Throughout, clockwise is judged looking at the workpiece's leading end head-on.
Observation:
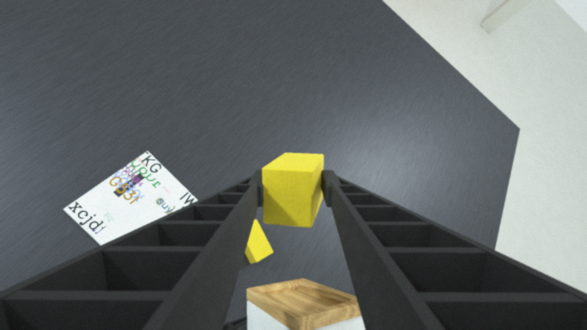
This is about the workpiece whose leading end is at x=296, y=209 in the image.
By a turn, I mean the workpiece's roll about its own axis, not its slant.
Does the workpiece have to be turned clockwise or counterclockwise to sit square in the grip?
clockwise
